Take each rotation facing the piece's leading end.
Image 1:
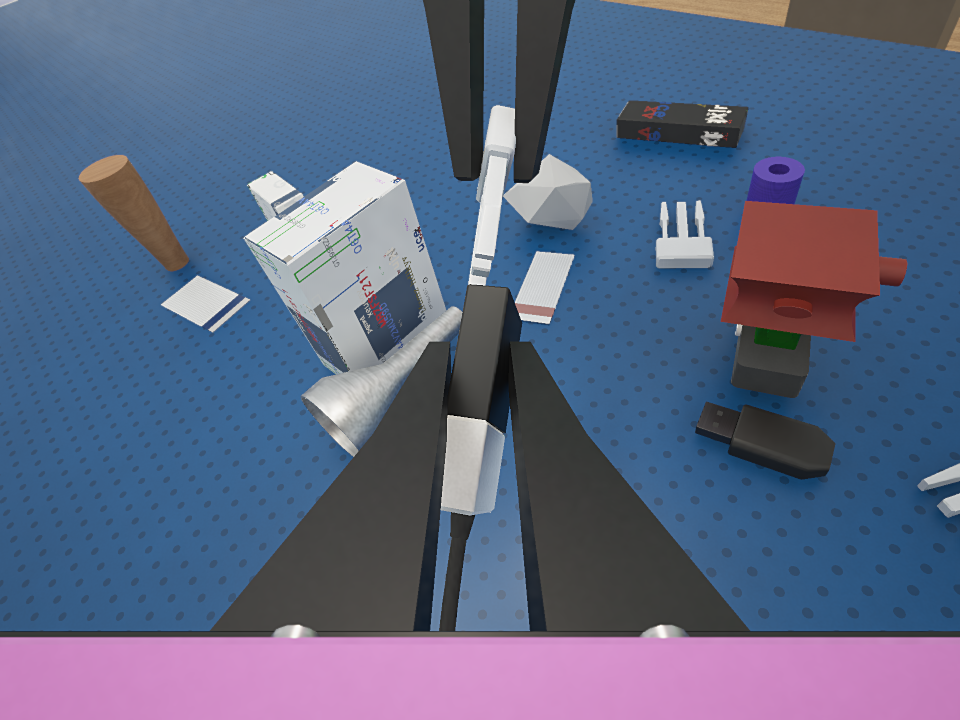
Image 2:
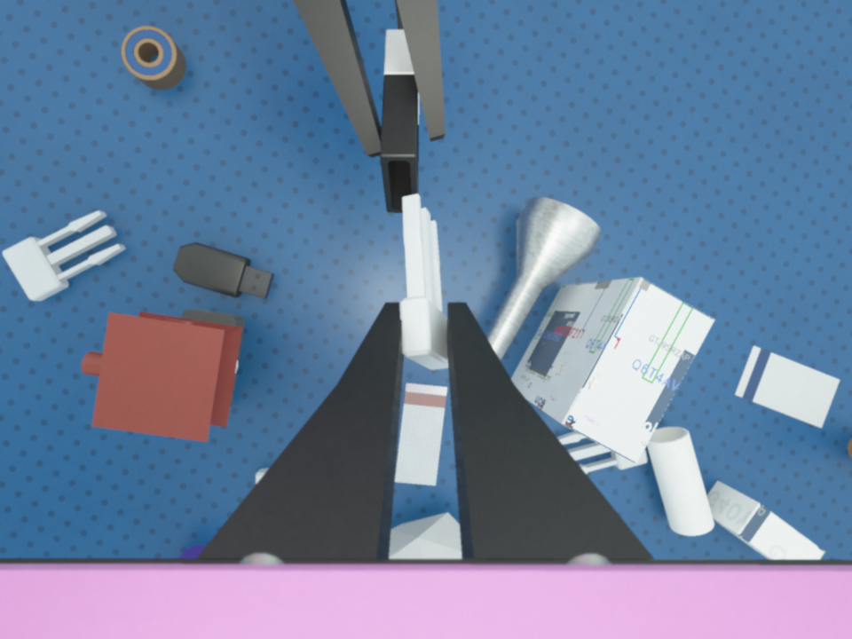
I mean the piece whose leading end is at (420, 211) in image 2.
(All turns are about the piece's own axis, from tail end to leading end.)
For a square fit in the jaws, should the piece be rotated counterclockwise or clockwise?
counterclockwise

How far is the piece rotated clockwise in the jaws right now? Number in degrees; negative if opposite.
17
